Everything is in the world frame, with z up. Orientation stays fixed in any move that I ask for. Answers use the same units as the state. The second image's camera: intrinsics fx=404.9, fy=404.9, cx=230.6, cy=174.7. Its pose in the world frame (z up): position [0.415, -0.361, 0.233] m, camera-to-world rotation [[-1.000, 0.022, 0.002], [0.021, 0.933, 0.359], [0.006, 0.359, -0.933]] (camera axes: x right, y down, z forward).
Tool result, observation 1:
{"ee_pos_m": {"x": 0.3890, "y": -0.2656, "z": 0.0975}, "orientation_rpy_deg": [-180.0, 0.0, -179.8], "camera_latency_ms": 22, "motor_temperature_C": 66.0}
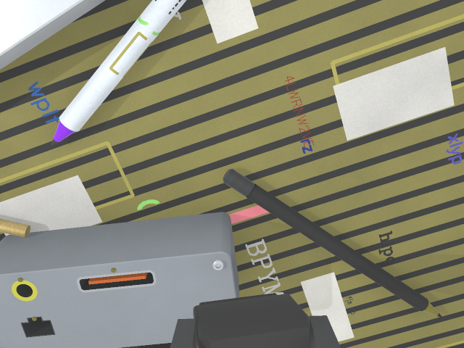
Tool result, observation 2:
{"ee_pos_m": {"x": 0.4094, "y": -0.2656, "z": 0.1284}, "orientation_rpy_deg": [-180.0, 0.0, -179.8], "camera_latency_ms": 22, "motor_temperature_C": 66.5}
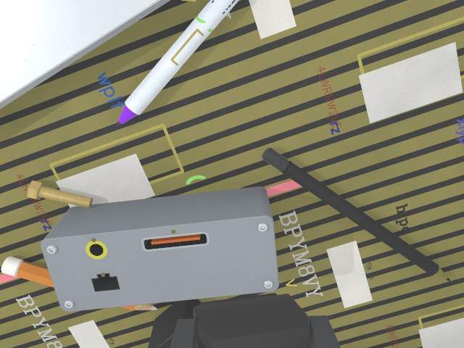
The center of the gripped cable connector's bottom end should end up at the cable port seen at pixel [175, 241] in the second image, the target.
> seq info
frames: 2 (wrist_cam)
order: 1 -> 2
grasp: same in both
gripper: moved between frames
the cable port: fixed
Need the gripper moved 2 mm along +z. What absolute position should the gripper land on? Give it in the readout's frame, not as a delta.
{"x": 0.4094, "y": -0.2656, "z": 0.1304}
